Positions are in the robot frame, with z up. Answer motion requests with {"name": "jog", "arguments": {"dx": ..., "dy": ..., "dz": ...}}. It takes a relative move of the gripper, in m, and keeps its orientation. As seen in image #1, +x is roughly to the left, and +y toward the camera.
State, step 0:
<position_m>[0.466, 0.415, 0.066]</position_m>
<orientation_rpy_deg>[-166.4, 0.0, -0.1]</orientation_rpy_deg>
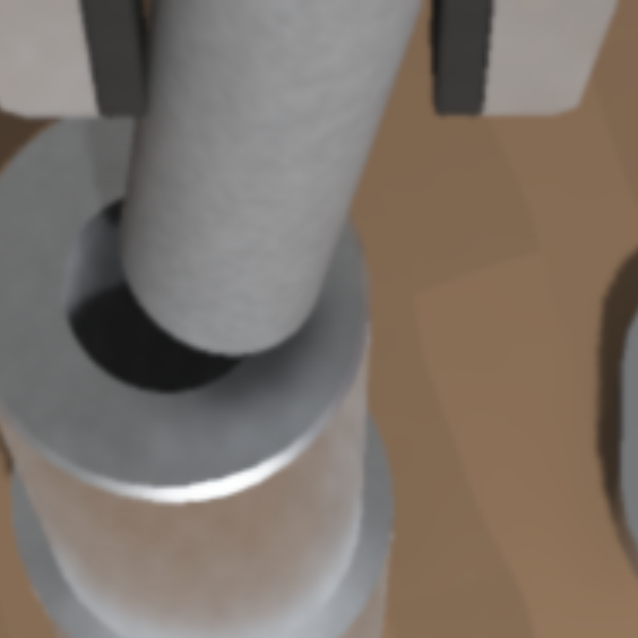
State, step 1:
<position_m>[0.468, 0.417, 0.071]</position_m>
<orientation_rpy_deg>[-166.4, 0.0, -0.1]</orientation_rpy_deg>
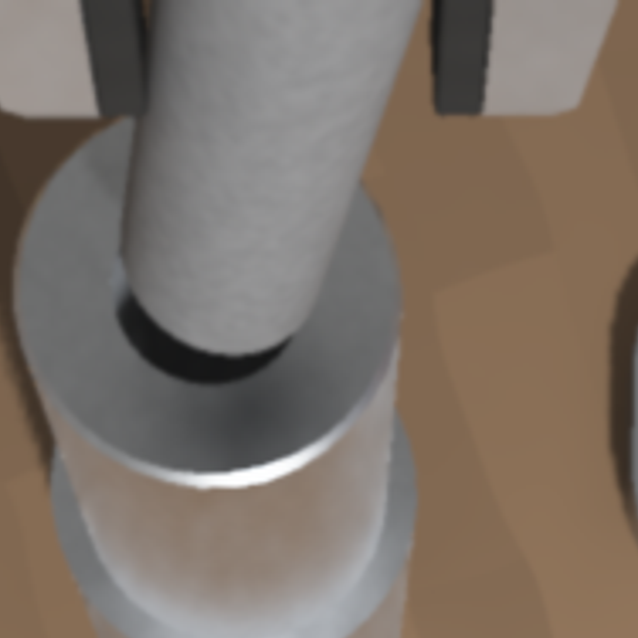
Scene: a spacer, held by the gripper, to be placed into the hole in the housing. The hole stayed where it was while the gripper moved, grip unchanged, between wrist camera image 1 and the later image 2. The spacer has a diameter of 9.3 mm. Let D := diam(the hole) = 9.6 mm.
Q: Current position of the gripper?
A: [0.468, 0.417, 0.071]

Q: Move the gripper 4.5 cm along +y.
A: {"name": "jog", "arguments": {"dx": 0.000, "dy": 0.045, "dz": 0.000}}

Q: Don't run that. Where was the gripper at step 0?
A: [0.466, 0.415, 0.066]
